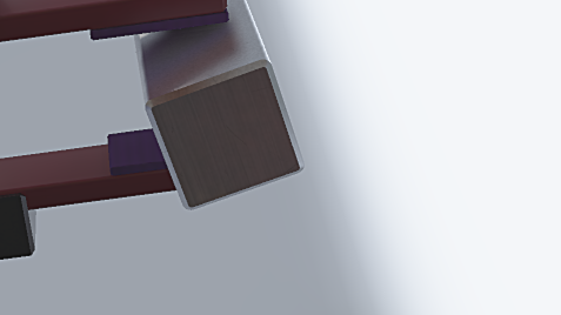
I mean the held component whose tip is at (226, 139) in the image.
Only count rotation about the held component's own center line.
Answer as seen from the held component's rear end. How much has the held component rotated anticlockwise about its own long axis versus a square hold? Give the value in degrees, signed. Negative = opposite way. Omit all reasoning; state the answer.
-13

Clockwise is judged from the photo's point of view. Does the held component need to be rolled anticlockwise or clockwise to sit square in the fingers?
clockwise

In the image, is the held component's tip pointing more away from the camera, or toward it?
toward

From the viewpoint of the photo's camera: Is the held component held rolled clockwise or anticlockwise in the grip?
anticlockwise

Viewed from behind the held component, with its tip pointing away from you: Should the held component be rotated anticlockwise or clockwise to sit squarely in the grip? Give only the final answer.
anticlockwise
